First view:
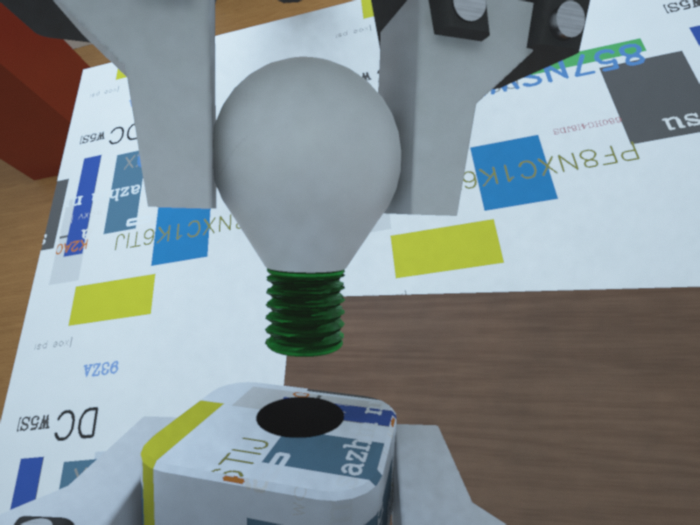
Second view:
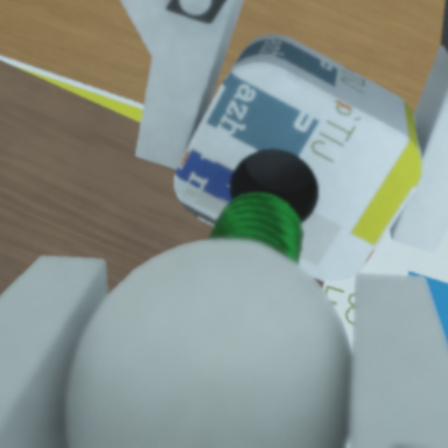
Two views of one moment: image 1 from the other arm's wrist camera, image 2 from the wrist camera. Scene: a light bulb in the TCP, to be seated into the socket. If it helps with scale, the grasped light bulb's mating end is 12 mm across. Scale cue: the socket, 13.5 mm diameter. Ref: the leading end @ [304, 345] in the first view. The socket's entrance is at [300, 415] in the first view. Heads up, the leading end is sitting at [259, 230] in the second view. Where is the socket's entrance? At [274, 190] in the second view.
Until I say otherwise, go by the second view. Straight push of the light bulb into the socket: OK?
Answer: Yes. It's lined up and straight, so slide it straight in.
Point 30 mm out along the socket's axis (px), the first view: [304, 219]
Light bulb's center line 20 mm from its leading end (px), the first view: [307, 212]
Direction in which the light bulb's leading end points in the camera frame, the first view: [-0.03, 0.99, 0.12]
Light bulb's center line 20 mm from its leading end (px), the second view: [230, 332]
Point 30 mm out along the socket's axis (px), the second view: [236, 325]
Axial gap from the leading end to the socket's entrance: 11 mm
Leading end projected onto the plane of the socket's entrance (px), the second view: [271, 190]
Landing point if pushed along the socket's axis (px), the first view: [303, 415]
